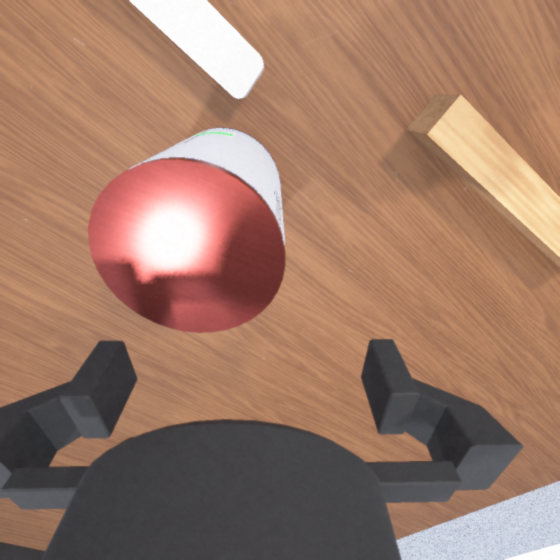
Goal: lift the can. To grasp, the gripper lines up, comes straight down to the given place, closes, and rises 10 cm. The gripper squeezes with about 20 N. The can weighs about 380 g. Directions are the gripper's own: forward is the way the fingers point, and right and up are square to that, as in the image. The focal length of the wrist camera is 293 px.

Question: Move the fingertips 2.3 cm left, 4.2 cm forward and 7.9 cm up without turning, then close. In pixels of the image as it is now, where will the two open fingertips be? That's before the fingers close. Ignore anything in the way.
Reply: (63, 134) and (310, 137)

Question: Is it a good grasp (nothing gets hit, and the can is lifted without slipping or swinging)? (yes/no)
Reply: no
